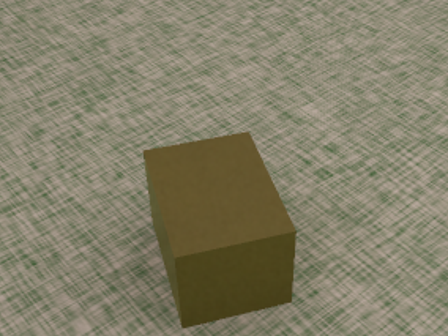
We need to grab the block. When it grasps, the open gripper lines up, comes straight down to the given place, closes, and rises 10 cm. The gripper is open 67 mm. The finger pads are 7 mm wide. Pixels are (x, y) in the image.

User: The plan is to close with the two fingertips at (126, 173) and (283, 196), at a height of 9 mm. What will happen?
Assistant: It slips out as the fingers close.
